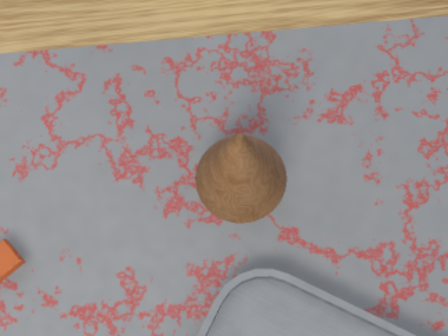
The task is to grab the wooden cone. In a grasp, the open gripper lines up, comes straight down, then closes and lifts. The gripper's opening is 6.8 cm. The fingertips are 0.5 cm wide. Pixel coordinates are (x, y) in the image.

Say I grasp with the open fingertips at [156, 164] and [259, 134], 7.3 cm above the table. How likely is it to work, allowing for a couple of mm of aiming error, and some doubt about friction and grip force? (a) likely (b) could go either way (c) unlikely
b
